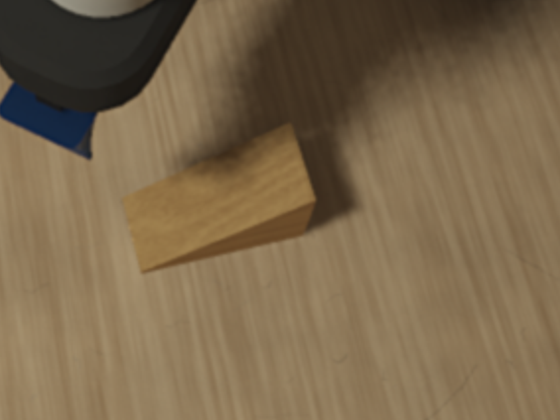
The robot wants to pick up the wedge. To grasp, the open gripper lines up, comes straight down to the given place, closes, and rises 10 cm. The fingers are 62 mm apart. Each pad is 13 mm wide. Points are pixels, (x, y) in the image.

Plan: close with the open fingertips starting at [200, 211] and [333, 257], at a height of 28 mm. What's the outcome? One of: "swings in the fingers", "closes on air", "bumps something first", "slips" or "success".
slips
